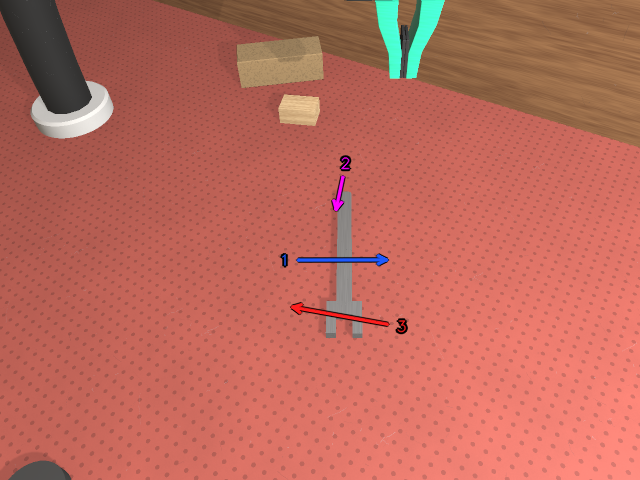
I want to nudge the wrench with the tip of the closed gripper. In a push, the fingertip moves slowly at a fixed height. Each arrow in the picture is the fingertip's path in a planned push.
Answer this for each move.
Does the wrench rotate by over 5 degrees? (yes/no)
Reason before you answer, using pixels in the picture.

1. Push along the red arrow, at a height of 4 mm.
Center of mass: (344, 263)
Path: (387, 324) to (292, 307)
Looking along the push, its line passes 53 mm left of the center of mass.
Pushing on the left turns it clockwise.
Answer: yes
